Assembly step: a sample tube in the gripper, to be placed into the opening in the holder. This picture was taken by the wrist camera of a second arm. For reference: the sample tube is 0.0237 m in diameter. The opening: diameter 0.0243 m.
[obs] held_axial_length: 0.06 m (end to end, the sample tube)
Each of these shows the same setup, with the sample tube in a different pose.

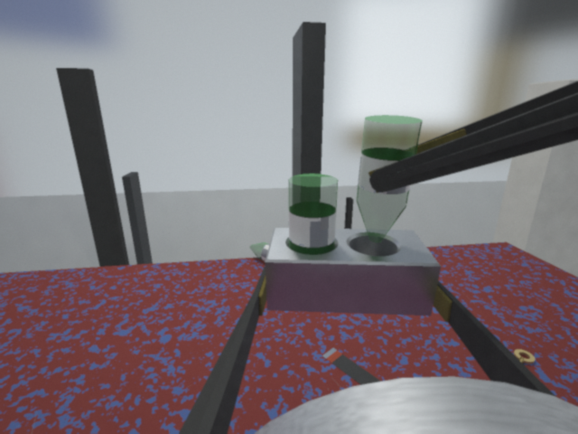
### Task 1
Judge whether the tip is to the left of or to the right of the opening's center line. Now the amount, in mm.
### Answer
Right, 0.8 mm
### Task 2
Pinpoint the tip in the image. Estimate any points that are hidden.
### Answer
(375, 239)

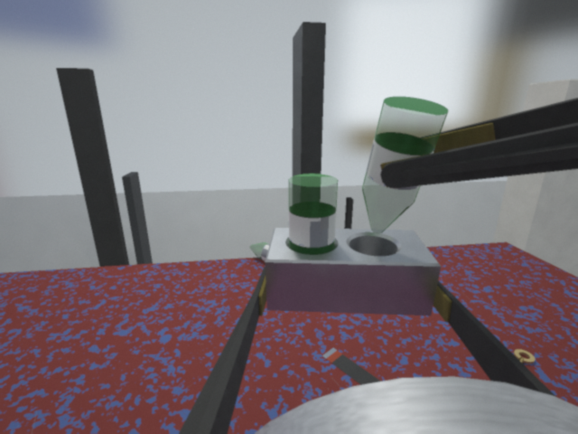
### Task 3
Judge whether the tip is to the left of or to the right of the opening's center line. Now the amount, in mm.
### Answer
Right, 1.0 mm
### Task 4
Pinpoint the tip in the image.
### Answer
(377, 229)

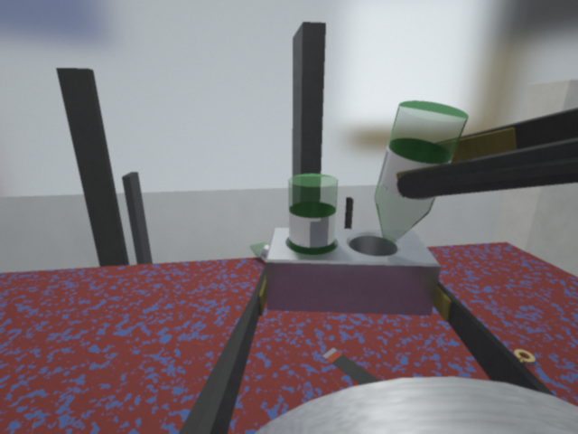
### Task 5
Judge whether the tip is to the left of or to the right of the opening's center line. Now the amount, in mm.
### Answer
Right, 7.2 mm
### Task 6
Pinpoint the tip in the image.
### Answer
(389, 239)

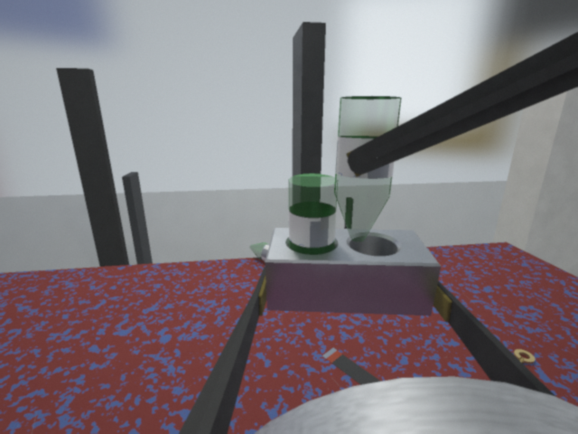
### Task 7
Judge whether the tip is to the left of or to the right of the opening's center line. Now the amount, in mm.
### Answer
Left, 7.6 mm
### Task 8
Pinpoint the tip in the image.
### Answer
(357, 239)

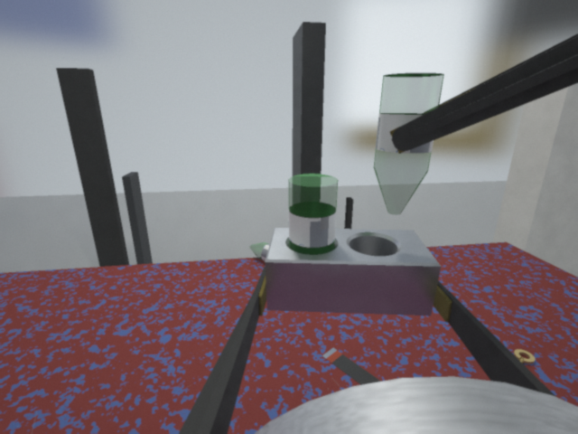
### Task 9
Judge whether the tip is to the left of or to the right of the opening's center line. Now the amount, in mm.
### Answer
Right, 8.1 mm
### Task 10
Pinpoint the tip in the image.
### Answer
(394, 212)

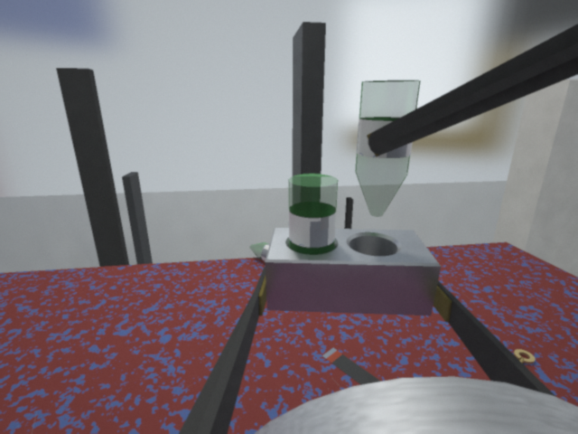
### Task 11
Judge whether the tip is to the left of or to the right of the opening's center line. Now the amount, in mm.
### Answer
0.0 mm
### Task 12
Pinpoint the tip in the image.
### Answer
(376, 214)

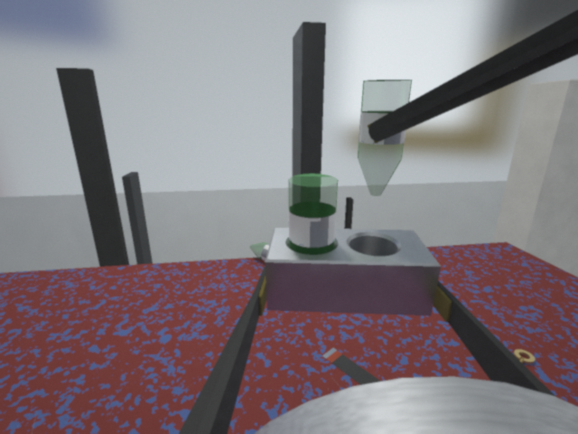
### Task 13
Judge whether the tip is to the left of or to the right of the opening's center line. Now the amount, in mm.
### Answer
Left, 1.5 mm
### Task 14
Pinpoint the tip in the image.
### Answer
(375, 194)

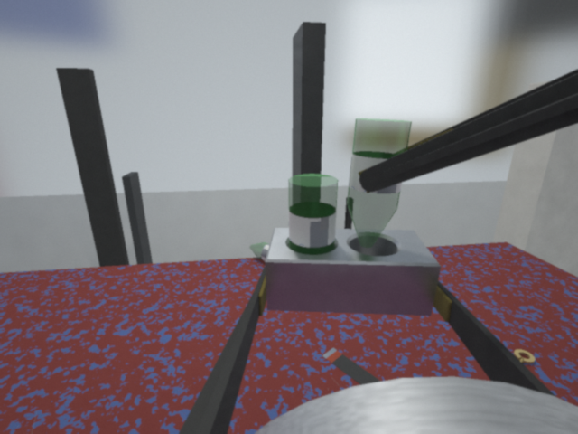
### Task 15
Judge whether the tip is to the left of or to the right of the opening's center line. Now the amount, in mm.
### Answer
Left, 3.4 mm
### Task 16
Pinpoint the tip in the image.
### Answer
(366, 245)
